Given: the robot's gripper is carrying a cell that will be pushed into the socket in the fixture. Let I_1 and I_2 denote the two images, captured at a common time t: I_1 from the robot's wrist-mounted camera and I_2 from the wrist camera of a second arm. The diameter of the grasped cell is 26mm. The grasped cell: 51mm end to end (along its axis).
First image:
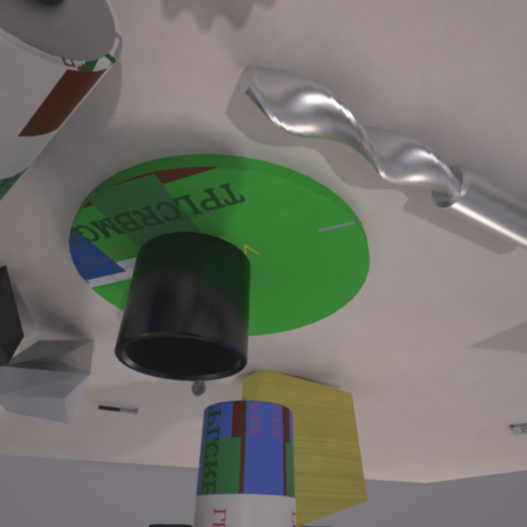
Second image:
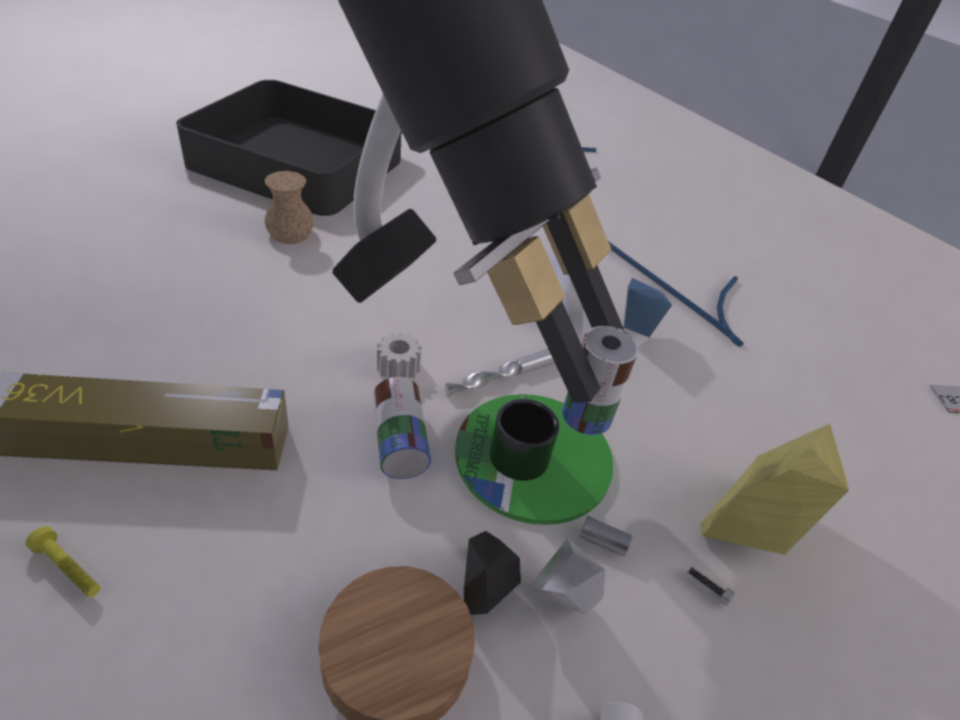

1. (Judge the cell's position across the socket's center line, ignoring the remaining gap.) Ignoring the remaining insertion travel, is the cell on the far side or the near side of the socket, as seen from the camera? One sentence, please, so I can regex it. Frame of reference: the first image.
It is on the far side.
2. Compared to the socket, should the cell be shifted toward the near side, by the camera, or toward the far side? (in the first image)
Toward the near side, 22.7 mm.
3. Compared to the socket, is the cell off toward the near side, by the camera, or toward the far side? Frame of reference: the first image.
Toward the far side, 22.7 mm.
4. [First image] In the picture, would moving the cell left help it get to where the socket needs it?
Yes
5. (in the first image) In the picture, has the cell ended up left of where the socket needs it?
No
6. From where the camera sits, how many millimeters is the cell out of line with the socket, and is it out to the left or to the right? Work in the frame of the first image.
18.9 mm, to the right
